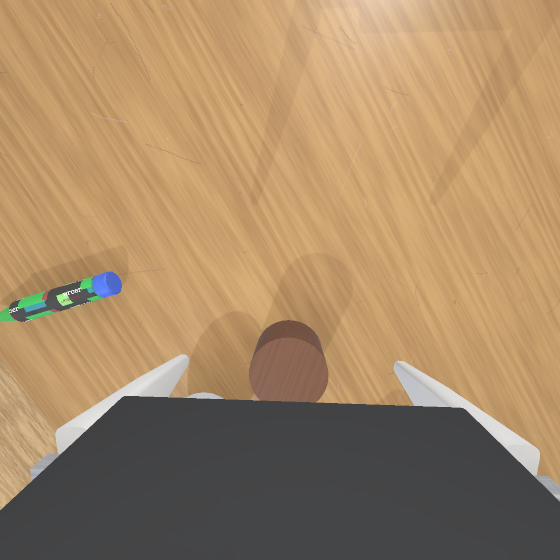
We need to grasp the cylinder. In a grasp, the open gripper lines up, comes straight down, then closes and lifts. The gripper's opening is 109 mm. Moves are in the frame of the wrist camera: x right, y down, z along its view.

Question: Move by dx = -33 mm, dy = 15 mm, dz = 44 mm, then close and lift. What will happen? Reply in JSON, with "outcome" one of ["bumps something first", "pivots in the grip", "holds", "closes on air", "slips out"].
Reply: {"outcome": "bumps something first"}

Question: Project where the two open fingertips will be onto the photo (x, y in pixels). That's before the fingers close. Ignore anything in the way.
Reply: (163, 362) and (318, 366)

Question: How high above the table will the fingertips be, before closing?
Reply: 23 mm

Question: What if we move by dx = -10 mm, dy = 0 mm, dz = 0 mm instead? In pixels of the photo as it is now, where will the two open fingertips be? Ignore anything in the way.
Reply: (171, 360) and (375, 366)

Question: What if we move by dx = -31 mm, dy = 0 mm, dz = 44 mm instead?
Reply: (167, 341) and (321, 345)

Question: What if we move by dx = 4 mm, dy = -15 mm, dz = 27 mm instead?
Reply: (210, 323) and (382, 327)

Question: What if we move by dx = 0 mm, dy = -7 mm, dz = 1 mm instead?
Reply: (189, 345) and (392, 351)

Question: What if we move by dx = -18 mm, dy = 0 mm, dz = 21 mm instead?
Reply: (171, 349) and (348, 354)

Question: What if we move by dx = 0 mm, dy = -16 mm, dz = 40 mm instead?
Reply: (209, 318) and (367, 322)

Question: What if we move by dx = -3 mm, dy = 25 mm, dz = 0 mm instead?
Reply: (183, 407) and (388, 414)

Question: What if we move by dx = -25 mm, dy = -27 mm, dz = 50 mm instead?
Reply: (178, 302) and (328, 305)
